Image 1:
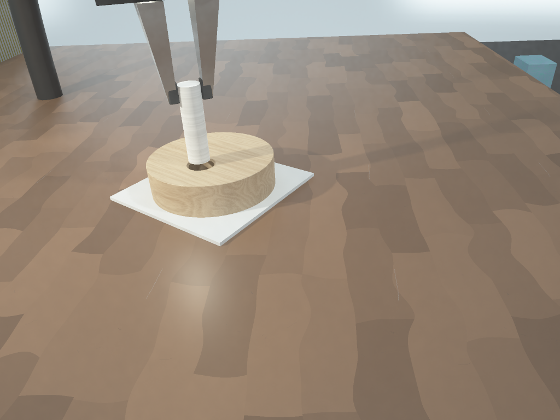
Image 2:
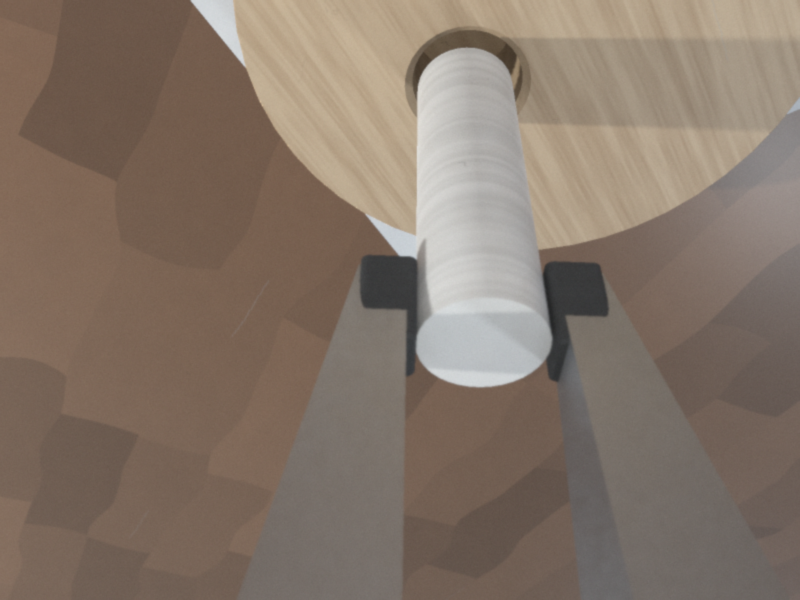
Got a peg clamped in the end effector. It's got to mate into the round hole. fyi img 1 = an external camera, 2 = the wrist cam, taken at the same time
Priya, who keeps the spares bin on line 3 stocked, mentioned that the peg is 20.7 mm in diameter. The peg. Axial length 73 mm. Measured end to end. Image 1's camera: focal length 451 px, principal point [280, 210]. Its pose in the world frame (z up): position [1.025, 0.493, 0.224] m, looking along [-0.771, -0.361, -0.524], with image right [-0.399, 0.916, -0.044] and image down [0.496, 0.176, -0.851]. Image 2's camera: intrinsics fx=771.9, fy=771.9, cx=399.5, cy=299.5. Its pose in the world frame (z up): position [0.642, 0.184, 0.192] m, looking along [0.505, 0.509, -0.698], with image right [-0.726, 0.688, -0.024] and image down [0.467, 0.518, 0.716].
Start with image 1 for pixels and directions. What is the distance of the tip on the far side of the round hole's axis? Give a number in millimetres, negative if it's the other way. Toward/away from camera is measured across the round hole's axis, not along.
1.0
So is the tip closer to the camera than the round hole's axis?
no
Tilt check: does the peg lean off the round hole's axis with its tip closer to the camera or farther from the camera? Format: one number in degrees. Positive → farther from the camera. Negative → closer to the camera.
0
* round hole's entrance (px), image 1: [201, 164]
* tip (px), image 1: [199, 159]
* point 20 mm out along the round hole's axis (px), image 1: [198, 145]
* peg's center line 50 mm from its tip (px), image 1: [192, 109]
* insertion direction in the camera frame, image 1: [0.04, 0.85, 0.52]
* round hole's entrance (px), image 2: [467, 85]
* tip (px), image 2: [464, 91]
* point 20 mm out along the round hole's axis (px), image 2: [471, 136]
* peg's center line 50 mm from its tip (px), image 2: [476, 243]
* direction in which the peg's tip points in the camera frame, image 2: [0.02, -0.72, 0.70]
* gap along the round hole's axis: 4.4 mm
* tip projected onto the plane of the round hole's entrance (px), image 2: [464, 81]
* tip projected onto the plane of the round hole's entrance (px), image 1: [200, 163]
